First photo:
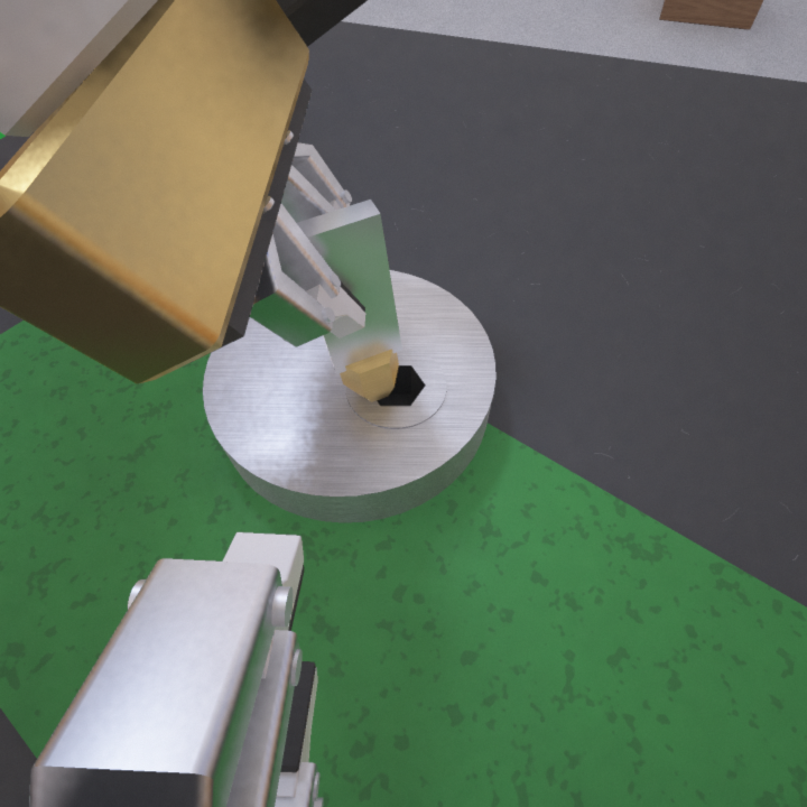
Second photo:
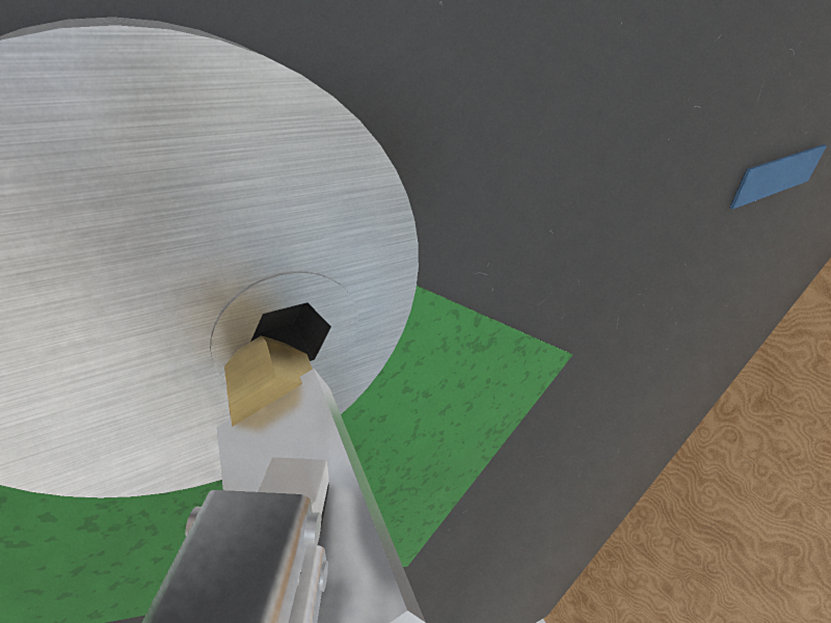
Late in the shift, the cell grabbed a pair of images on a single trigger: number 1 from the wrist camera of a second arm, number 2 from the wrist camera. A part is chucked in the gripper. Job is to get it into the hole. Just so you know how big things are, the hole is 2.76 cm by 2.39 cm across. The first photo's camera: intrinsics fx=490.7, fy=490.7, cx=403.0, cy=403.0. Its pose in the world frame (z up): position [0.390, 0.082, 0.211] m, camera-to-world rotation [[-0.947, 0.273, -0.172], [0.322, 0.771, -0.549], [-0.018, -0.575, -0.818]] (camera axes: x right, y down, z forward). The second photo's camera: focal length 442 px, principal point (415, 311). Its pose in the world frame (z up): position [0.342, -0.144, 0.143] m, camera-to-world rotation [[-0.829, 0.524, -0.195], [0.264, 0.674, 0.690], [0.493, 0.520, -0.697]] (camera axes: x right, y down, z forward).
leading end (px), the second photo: (262, 356)
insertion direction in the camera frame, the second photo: [-0.49, -0.52, 0.70]
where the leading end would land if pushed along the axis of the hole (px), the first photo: (375, 389)
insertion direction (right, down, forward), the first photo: [0.02, 0.58, 0.82]
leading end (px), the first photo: (374, 388)
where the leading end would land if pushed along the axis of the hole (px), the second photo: (261, 354)
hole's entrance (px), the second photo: (290, 338)

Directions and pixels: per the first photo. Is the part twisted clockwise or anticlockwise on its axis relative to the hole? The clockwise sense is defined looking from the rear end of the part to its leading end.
anticlockwise

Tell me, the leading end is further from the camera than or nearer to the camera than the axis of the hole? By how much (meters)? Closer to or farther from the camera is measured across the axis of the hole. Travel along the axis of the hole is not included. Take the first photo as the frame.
nearer, 0.0019 m
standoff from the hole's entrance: 0.0010 m

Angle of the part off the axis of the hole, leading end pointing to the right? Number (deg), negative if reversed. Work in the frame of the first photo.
+5

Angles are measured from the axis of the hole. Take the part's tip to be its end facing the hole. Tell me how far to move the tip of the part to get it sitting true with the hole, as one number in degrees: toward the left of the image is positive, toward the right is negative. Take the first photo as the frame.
5°
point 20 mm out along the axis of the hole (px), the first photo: (394, 356)

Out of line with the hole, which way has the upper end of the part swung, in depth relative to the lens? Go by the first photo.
Away from the lens

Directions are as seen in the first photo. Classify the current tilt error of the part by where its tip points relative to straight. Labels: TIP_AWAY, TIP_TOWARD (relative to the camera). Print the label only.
TIP_TOWARD
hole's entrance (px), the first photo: (396, 385)
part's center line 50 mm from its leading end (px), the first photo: (354, 307)
